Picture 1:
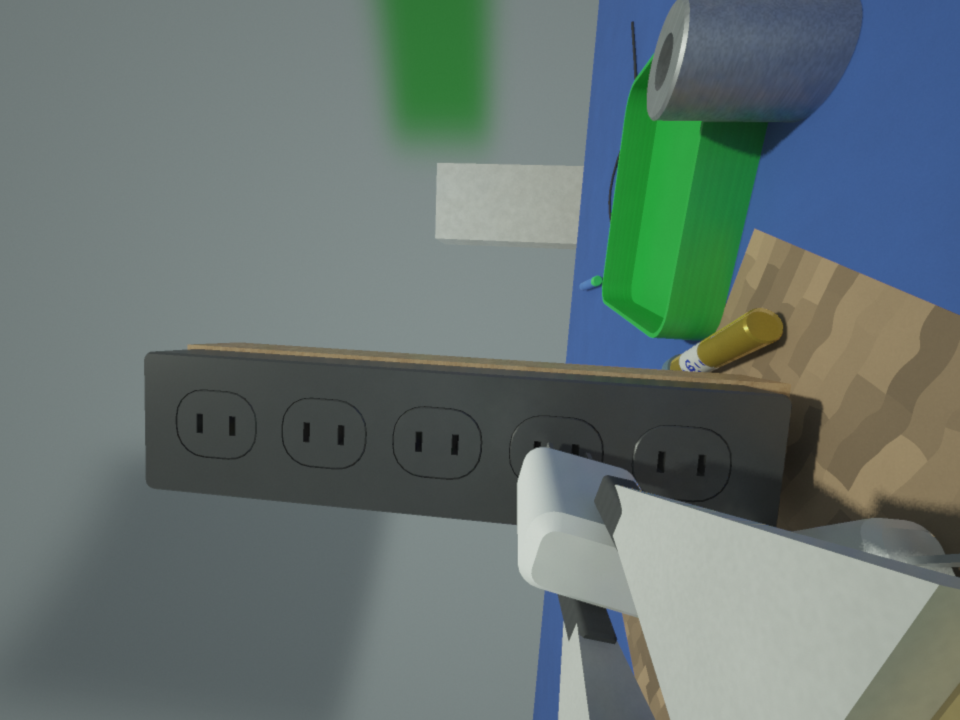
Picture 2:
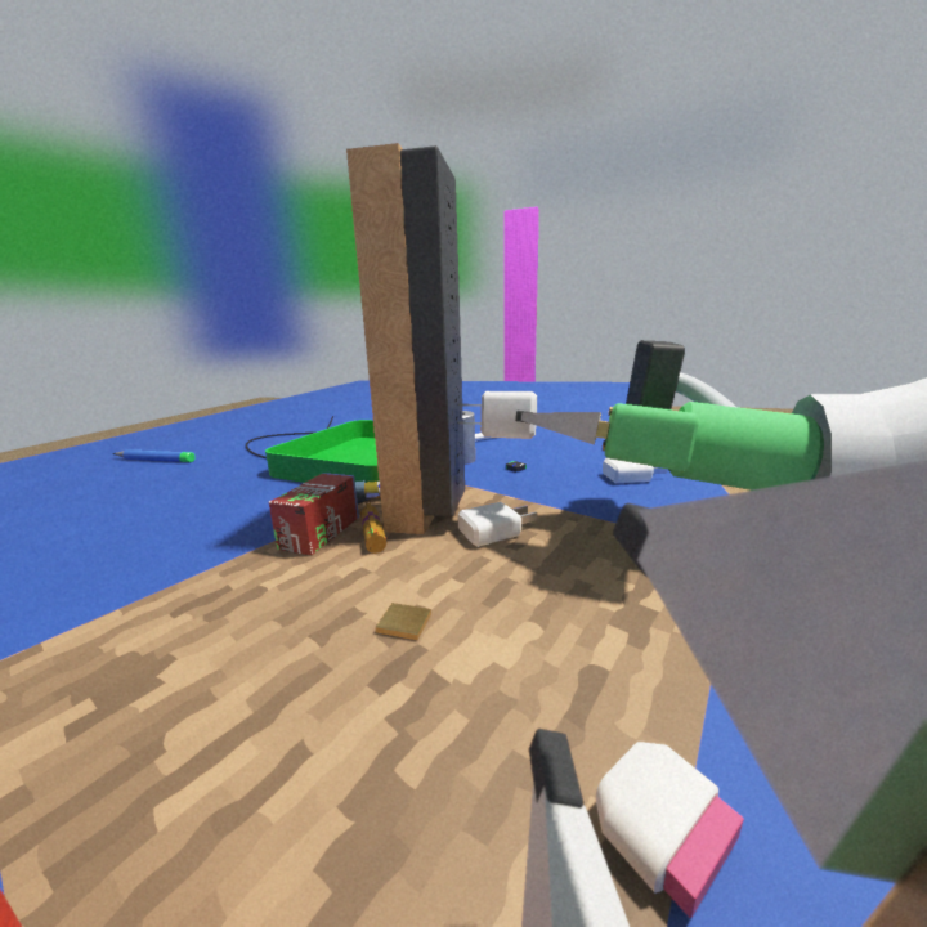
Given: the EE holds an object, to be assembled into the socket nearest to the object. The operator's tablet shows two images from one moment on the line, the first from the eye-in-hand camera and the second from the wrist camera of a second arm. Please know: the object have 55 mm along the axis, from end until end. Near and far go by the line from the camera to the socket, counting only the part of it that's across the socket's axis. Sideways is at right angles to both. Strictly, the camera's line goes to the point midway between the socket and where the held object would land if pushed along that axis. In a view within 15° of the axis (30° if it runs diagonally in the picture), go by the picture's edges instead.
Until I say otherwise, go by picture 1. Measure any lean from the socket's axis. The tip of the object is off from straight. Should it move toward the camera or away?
away
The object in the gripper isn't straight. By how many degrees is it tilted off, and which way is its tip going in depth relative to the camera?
4.8°, tip toward the camera
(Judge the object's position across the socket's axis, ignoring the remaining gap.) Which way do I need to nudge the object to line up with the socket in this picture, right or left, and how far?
Left, 3 mm
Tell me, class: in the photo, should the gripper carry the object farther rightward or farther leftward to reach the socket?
It should carry it farther leftward.
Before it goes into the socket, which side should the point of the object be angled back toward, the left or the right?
It should be angled back toward the left.
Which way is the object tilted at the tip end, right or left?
Right
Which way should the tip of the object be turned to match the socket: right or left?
Left
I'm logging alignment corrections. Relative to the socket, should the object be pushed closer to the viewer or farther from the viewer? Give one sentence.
It should be pushed closer to the viewer.
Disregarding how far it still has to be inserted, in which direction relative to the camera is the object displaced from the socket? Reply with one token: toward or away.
away
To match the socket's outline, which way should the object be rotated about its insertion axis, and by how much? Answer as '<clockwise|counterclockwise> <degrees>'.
counterclockwise 11.6
